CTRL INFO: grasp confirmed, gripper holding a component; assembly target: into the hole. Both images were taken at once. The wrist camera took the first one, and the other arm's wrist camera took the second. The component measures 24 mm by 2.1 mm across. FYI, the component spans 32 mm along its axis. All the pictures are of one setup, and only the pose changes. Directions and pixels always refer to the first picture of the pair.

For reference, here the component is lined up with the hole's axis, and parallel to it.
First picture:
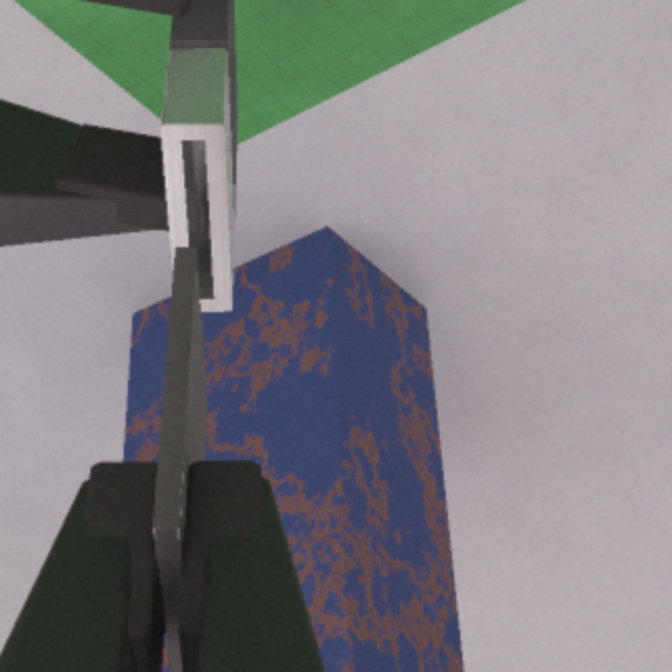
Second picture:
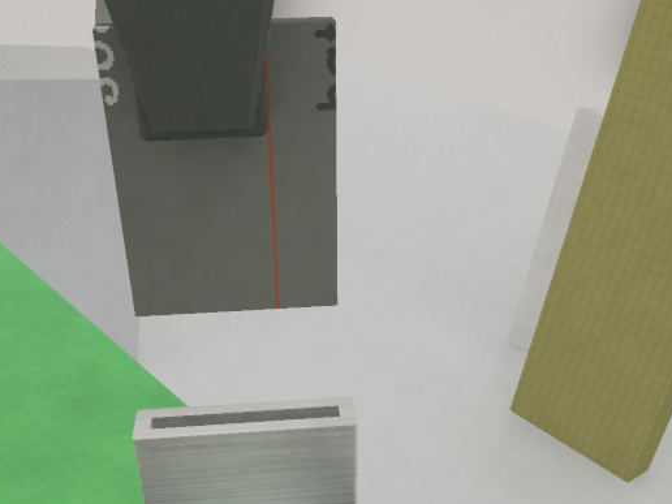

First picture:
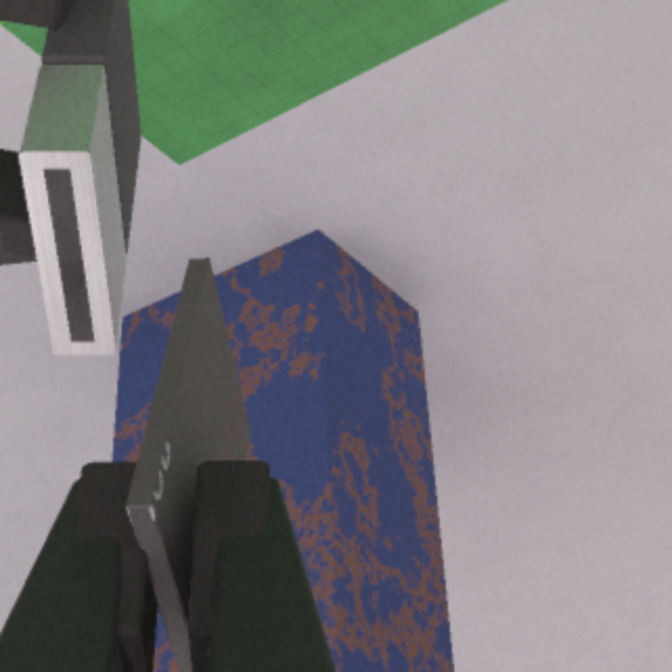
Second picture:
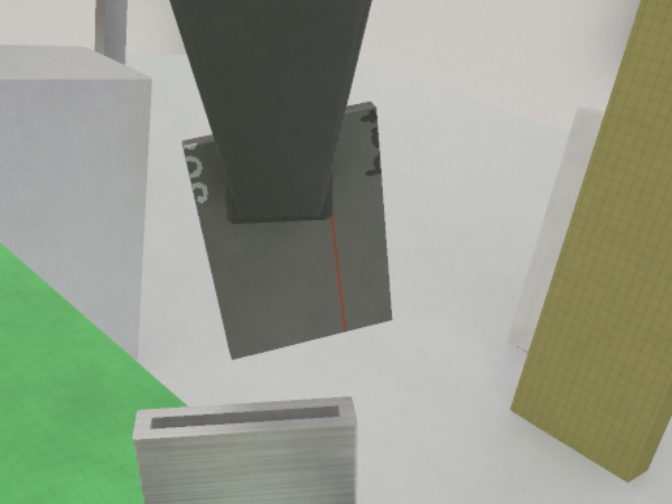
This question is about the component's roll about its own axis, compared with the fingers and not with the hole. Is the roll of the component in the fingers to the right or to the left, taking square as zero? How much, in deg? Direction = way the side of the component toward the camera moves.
9° left
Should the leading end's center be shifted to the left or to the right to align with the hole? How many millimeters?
16.2 mm left
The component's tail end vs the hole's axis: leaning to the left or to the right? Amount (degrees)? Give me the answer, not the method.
7° left
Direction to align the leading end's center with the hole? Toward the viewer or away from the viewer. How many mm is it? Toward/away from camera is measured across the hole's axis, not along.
7.7 mm toward
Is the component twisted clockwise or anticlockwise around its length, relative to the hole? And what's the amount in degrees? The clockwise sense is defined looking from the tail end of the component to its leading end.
9° anticlockwise

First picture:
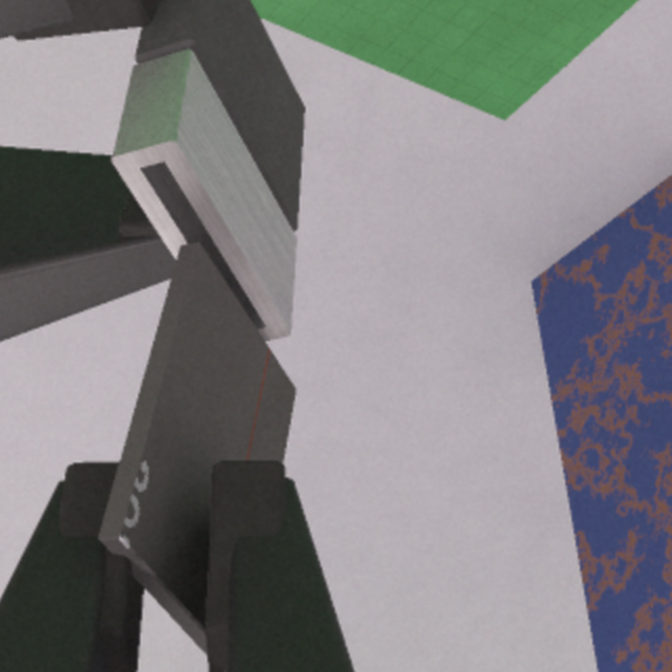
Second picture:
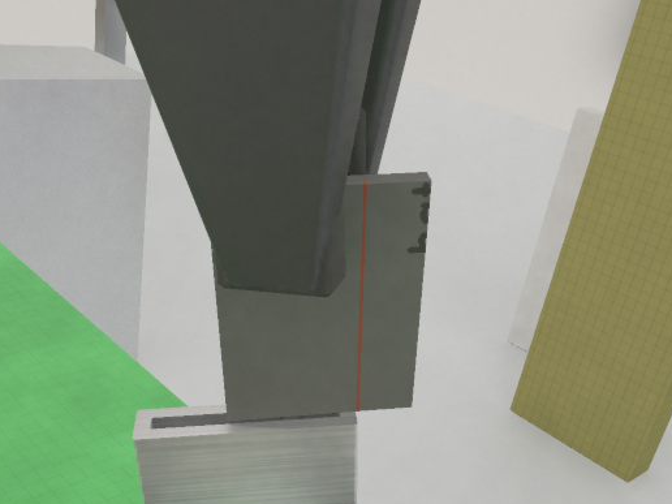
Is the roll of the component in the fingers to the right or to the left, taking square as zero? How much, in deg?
23° left
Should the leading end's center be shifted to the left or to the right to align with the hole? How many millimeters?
4.3 mm left
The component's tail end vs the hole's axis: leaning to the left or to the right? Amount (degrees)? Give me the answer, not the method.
5° left
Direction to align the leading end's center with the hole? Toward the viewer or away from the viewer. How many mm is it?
8.6 mm toward
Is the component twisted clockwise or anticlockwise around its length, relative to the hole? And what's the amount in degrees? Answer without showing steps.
1° anticlockwise

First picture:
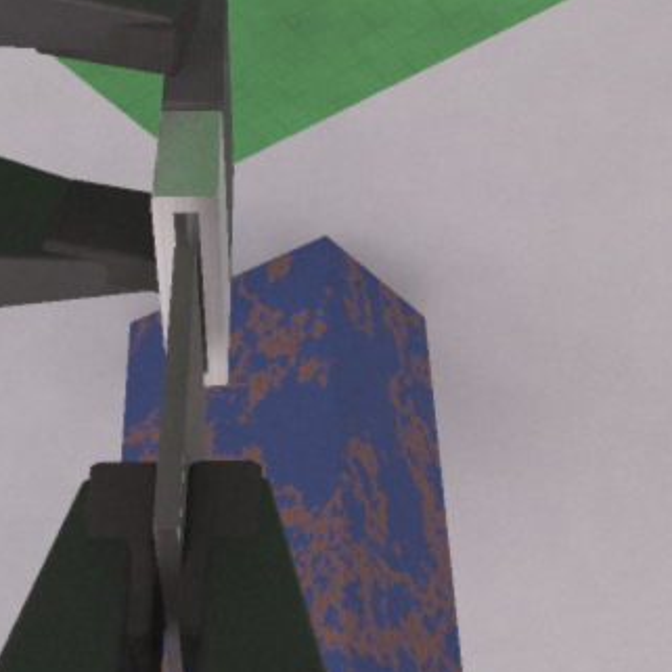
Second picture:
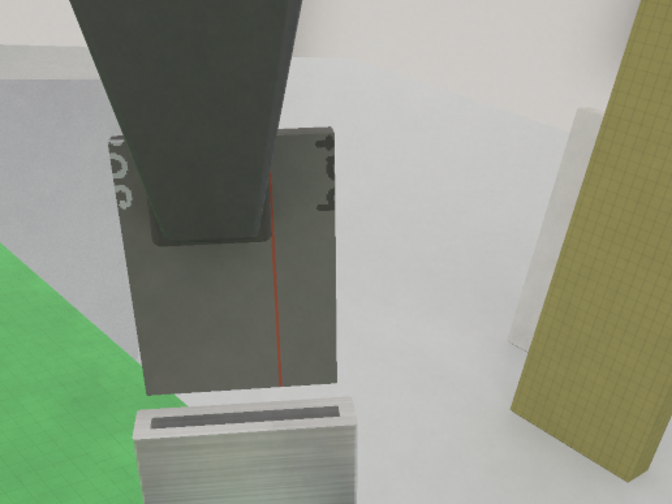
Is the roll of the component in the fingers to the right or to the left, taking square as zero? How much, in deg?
0°
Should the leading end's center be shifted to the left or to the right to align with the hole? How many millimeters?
0.1 mm left
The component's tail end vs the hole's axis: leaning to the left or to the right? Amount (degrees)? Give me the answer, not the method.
0°
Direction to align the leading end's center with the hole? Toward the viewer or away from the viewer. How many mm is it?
0.1 mm away
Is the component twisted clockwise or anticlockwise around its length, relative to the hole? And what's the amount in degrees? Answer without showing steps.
0°

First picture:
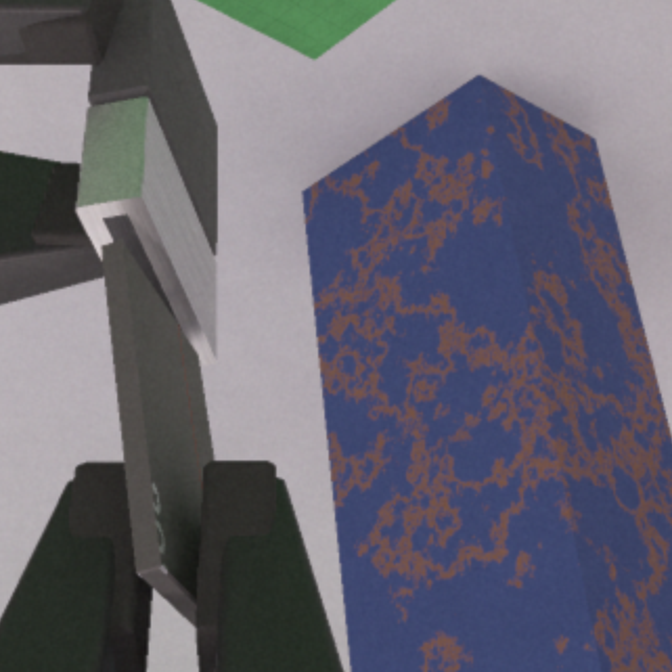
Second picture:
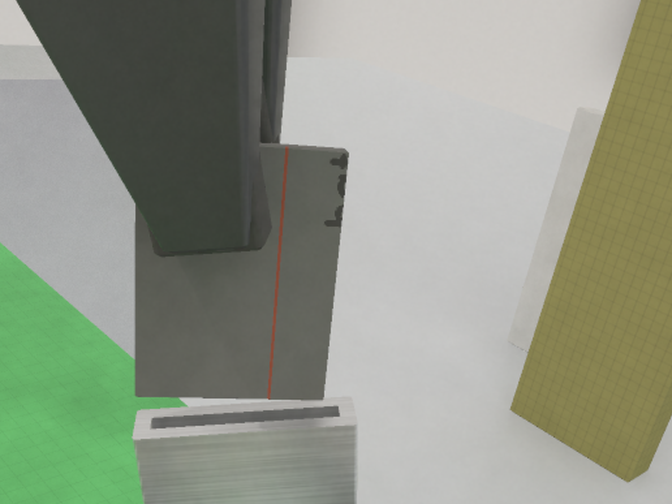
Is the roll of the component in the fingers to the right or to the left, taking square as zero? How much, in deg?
14° left
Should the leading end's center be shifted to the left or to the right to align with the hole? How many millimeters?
0.2 mm left
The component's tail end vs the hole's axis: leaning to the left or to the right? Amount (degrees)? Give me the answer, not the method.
9° right
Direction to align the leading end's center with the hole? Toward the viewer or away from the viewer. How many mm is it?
1.9 mm away
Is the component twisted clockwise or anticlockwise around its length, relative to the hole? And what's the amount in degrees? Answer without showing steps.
3° anticlockwise
